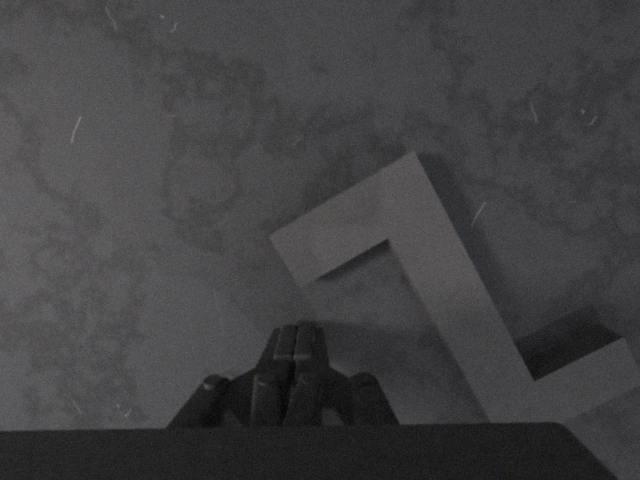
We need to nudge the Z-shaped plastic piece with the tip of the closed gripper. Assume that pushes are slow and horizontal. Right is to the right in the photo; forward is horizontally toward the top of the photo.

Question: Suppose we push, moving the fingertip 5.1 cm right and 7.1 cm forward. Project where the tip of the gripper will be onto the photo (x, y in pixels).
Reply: (438, 160)

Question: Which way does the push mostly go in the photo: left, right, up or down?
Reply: up

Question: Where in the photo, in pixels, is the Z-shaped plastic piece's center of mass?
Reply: (457, 307)

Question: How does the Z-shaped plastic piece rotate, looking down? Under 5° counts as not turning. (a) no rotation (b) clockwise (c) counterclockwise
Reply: b

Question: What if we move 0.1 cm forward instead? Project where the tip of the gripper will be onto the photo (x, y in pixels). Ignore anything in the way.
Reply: (298, 340)
